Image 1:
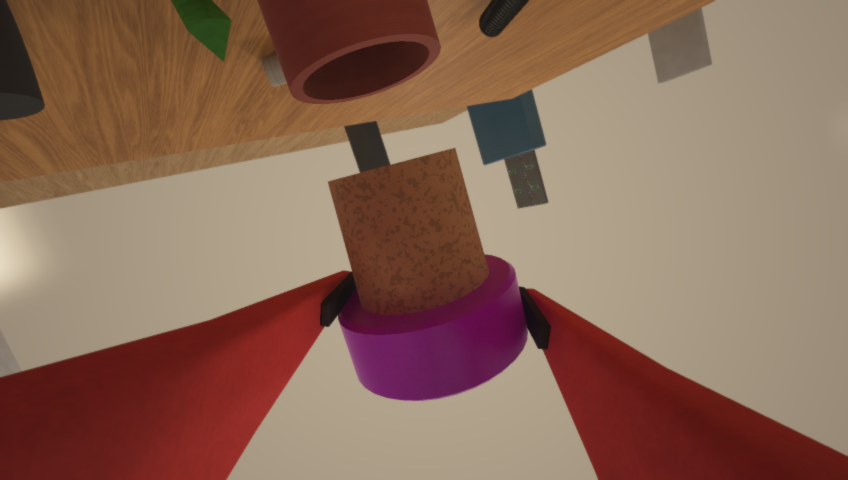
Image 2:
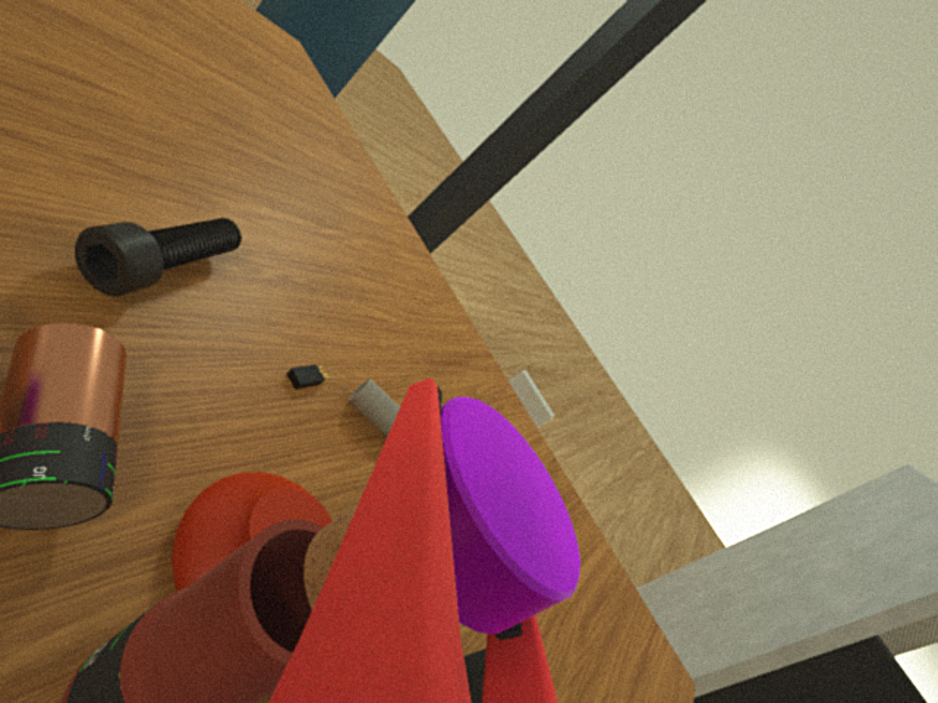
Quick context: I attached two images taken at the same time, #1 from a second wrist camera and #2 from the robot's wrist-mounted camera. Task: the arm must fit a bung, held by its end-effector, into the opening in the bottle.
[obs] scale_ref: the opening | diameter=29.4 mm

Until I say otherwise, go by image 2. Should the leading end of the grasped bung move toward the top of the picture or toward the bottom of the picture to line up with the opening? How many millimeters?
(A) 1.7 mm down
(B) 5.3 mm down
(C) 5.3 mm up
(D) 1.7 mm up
C

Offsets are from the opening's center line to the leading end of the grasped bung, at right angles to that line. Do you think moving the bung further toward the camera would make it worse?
Yes

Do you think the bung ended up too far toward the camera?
Yes

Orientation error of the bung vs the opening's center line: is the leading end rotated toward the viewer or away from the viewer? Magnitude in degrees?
Toward, 5°
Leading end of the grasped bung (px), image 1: (391, 164)
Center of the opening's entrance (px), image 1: (367, 74)
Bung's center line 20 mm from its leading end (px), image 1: (415, 253)
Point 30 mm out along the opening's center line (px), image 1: (408, 201)
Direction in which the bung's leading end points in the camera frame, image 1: [-0.25, -0.94, -0.21]
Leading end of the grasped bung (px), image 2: (356, 584)
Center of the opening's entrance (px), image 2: (306, 587)
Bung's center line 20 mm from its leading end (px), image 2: (426, 542)
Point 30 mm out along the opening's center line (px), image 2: (389, 534)
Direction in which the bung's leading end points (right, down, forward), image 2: [-0.77, 0.57, 0.31]
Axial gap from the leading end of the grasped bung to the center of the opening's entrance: 21.2 mm
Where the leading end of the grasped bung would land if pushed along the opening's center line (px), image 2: (296, 621)
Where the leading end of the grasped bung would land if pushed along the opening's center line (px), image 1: (358, 63)

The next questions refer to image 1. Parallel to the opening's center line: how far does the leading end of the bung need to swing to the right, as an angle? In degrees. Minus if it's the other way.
-3
